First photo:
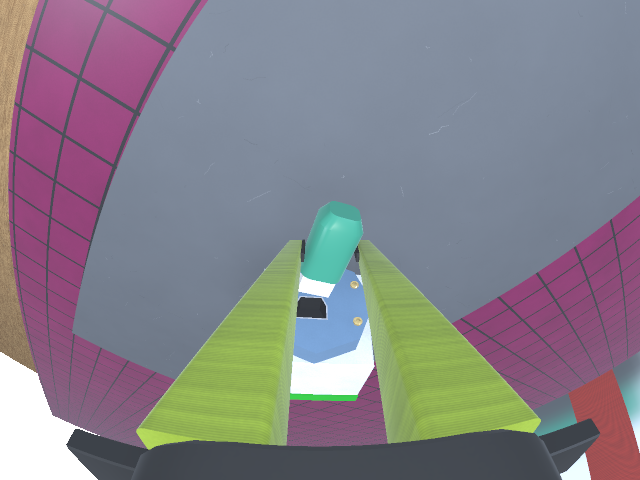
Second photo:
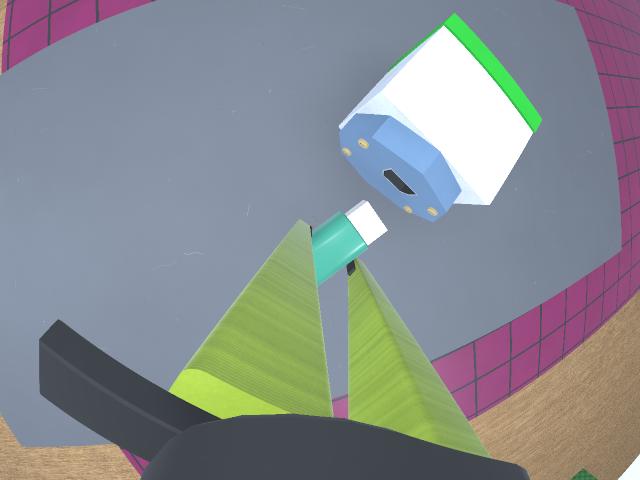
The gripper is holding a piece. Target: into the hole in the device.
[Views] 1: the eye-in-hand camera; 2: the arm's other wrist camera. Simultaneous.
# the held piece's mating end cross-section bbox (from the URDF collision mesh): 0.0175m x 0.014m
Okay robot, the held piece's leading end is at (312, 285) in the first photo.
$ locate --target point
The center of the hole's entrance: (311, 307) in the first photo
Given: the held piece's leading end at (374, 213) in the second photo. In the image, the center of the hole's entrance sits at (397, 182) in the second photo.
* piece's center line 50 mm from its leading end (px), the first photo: (345, 211)
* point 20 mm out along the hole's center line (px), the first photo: (313, 286)
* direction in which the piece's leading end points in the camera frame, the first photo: [-0.31, 0.76, 0.56]
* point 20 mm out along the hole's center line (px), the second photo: (374, 212)
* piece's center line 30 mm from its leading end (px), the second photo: (326, 250)
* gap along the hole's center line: 20.4 mm
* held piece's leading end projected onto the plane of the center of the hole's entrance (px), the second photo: (398, 183)
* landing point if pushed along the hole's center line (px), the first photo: (309, 306)

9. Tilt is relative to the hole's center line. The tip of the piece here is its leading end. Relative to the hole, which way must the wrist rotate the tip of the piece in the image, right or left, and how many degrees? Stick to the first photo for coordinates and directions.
Right, 12 degrees

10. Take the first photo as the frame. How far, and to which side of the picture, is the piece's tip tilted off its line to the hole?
12° to the left

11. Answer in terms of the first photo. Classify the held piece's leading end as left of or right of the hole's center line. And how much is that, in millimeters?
left, 0.7 mm

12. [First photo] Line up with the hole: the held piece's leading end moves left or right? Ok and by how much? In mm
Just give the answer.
right, 0.7 mm

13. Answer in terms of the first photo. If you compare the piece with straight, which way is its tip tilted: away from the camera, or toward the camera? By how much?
Toward the camera, 8 degrees

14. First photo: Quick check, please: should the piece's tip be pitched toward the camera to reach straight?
No

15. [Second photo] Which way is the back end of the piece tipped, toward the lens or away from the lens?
Away from the lens
